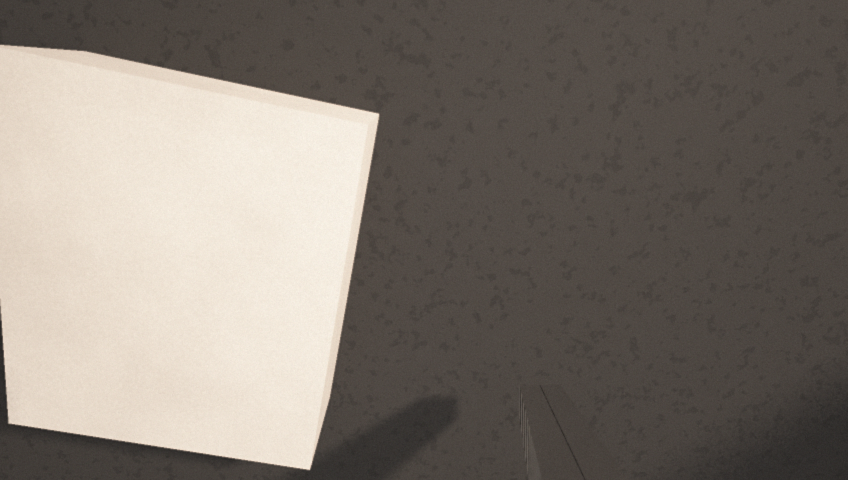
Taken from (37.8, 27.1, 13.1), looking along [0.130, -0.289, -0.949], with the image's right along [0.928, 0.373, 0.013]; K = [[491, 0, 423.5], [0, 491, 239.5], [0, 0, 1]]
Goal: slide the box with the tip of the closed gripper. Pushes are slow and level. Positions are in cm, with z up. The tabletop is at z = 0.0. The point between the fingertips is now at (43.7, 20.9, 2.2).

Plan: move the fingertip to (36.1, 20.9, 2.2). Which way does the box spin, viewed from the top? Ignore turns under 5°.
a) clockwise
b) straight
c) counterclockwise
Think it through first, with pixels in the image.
The push goes from (538, 396) to (252, 301).
In the image, it goes mostly left.
The center of mass is at (199, 264). Projected to the push's height, it's at (186, 275).
The push's line passes through the center of mass.
Pushing left, through the center of mass, slides it with almost no turn.
Answer: b
